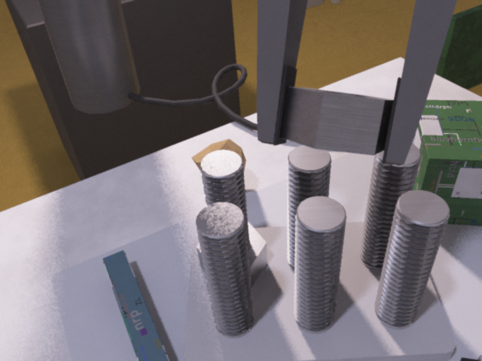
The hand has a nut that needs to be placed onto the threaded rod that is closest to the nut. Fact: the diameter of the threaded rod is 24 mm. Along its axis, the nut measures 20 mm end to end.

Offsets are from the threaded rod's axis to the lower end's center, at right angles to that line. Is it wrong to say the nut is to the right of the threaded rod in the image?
No
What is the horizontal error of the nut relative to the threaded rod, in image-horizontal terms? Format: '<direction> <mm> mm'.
right 2.9 mm
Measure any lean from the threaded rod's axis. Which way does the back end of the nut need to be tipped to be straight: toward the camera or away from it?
The back end needs to be tipped toward the camera.
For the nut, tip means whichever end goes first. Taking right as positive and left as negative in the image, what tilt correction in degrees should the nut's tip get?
5.1°
